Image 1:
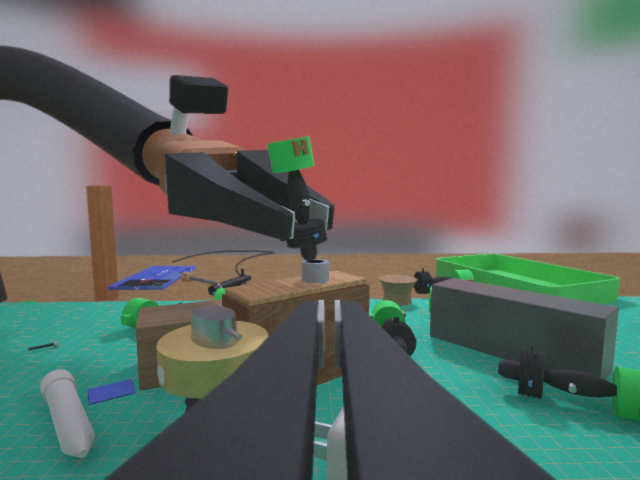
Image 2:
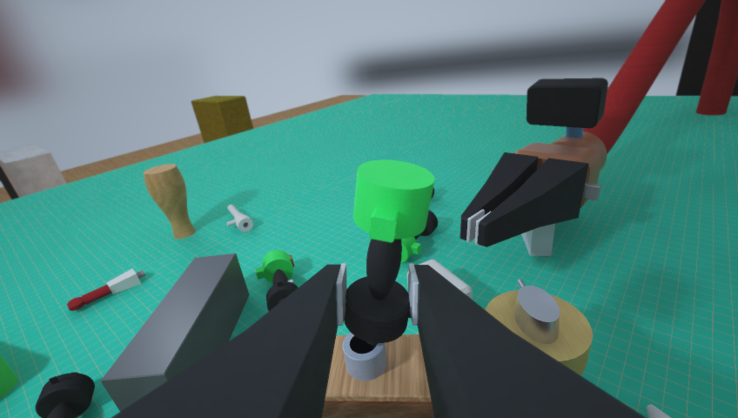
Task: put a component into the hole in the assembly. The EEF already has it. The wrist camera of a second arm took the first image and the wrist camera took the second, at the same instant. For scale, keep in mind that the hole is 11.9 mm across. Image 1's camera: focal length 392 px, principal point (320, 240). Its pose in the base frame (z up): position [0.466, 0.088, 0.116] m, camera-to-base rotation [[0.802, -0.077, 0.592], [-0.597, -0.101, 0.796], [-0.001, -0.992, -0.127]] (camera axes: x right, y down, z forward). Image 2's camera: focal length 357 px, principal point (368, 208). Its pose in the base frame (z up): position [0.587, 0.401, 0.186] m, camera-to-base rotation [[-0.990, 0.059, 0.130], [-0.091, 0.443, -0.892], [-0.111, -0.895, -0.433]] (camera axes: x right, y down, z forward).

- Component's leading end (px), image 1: (310, 258)
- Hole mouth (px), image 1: (315, 261)
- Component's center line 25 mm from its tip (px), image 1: (303, 220)
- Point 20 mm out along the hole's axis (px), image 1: (315, 230)
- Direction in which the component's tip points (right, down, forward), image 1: [0.17, 0.95, 0.24]
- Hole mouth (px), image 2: (363, 342)
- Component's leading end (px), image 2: (372, 337)
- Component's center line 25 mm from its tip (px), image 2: (379, 291)
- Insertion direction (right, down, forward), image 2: [0.11, 0.89, 0.43]
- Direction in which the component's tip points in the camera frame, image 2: [-0.10, 0.89, 0.45]
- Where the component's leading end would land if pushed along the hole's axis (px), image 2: (373, 341)
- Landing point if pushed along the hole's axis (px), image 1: (310, 262)

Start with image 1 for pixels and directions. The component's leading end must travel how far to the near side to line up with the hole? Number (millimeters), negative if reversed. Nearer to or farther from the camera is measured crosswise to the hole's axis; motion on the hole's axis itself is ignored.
-3

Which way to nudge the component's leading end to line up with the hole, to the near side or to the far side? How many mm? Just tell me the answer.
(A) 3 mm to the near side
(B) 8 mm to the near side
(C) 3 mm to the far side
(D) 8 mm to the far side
C

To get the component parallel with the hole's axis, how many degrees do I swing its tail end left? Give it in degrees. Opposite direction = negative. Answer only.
-9.8

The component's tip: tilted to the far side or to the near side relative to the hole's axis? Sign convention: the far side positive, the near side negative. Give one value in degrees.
+6.9

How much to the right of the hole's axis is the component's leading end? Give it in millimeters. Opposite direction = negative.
-3

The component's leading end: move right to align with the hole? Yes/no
Yes
